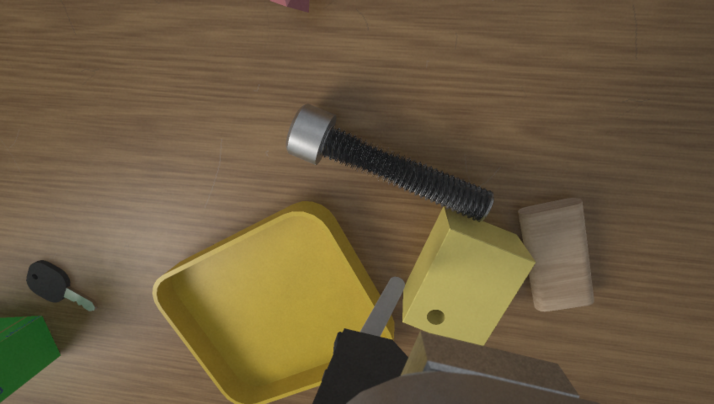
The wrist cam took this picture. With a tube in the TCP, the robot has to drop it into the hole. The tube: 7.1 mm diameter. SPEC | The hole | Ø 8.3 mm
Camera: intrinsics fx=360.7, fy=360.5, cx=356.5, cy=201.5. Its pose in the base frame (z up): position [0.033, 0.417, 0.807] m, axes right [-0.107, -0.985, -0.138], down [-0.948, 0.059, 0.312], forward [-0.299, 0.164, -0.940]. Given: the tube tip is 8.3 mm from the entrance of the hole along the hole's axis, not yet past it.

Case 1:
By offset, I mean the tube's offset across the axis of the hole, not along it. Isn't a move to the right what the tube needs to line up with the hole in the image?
Yes

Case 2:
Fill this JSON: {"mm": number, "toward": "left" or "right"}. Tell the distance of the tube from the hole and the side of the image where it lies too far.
{"mm": 16.6, "toward": "left"}

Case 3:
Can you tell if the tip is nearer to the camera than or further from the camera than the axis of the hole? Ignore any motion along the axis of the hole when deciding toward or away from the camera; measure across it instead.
nearer

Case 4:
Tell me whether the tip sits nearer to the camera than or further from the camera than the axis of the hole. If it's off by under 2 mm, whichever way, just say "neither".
nearer

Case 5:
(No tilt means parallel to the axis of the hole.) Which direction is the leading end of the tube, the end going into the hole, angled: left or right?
right

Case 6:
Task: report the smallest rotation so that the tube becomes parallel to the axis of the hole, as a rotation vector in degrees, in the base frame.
[16, 5, 0]

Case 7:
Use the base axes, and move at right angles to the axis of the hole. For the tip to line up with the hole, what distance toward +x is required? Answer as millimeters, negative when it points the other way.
-23.1

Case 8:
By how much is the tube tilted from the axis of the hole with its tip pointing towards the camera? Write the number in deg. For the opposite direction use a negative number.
5

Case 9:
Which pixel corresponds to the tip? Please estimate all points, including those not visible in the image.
(397, 283)

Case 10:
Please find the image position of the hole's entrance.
(435, 317)

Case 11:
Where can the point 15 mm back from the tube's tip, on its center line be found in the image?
(385, 305)

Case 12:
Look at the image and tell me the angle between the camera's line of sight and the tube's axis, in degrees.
40 degrees

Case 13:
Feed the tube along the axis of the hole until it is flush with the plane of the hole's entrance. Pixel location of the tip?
(397, 274)

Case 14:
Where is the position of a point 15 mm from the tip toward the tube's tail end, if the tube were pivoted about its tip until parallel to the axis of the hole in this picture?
(395, 303)
